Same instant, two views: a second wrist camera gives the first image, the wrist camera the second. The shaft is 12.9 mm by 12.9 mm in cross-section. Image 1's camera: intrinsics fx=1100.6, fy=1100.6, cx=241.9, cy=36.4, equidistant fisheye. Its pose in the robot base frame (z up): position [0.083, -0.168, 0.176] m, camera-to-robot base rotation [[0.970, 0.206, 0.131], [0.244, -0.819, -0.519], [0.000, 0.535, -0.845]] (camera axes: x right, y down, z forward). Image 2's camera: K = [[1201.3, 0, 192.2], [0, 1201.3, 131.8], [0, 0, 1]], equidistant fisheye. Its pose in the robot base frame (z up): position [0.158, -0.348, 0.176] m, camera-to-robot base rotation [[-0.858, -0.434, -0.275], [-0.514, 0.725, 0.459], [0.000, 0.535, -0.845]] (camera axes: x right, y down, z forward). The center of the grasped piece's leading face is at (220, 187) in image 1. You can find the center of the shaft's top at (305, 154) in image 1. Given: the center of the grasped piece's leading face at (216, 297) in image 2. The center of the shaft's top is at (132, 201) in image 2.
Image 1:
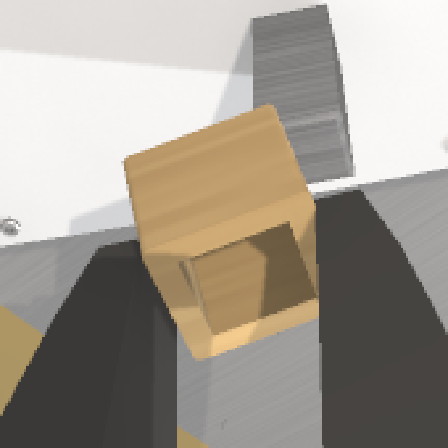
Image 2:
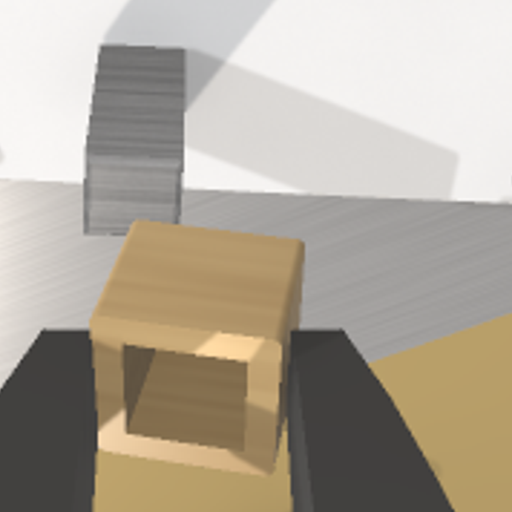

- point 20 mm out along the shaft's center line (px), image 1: (312, 247)
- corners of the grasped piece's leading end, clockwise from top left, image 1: (120, 157), (272, 100), (312, 214), (172, 266)
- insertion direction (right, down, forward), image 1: [0.00, -0.54, 0.84]
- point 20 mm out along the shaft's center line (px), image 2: (125, 299)
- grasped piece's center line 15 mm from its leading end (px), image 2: (192, 374)
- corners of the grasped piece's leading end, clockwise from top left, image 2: (132, 217), (306, 238), (296, 371), (136, 349)
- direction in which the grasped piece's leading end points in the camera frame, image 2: [0.21, -0.50, 0.84]
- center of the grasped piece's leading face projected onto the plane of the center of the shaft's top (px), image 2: (215, 242)
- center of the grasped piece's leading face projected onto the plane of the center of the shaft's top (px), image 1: (221, 137)

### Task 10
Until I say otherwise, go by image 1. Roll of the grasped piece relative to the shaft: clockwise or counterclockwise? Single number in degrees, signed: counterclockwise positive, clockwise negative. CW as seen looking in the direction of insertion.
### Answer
3

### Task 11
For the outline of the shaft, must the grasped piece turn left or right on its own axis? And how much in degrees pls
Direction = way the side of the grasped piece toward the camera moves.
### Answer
right, 3°

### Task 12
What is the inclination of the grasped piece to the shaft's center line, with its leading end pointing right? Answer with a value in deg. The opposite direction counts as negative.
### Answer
-12

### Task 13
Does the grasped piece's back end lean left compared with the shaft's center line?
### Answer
no

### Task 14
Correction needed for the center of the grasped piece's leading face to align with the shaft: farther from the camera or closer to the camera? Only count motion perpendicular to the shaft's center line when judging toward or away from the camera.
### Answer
farther

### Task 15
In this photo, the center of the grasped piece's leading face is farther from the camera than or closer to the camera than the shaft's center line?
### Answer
closer

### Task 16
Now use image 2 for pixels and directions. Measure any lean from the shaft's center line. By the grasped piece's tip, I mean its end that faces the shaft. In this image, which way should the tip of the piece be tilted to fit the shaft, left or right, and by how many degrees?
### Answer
Left, 12 degrees

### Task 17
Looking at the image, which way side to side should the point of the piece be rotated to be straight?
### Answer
Left
